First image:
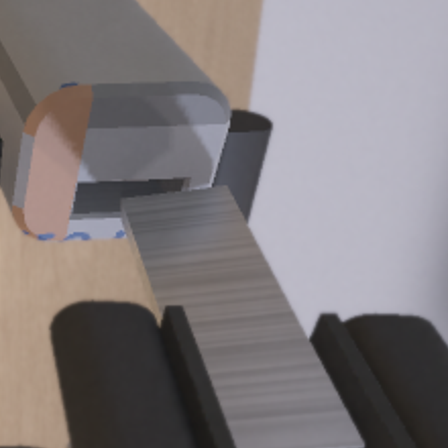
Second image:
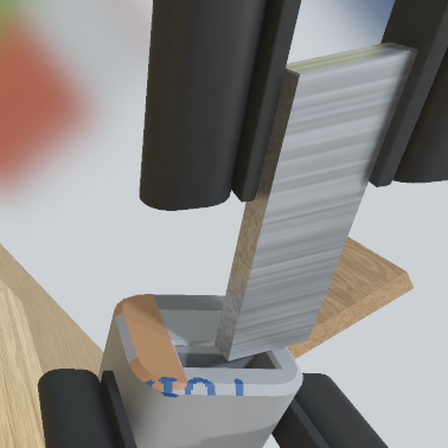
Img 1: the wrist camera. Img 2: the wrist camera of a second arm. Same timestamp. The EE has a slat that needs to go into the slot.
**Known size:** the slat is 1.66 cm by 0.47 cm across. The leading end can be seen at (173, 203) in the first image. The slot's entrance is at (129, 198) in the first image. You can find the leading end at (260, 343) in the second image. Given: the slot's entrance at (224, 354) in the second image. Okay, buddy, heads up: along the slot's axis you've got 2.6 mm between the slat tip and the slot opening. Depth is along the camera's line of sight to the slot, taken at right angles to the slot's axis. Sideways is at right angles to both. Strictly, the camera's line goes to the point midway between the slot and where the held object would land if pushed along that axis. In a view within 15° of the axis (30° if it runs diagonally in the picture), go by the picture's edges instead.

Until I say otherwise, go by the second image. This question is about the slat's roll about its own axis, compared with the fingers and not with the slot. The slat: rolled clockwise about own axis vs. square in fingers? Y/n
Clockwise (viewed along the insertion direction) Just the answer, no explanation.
No
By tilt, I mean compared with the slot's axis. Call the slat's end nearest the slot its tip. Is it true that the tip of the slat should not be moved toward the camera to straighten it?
No
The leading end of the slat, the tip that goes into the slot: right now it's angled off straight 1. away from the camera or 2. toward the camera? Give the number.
1
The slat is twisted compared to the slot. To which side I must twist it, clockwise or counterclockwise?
Clockwise
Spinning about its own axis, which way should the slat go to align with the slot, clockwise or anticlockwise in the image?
It should go clockwise.
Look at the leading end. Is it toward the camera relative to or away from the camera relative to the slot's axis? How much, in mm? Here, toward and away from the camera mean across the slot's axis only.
4.1 mm away
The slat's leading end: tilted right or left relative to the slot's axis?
Right
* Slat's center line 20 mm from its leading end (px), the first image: (207, 282)
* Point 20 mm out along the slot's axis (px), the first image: (177, 275)
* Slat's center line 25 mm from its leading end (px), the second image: (293, 235)
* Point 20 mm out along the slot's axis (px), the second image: (262, 272)
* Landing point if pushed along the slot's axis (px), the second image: (255, 352)
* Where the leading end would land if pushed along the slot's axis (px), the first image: (166, 194)
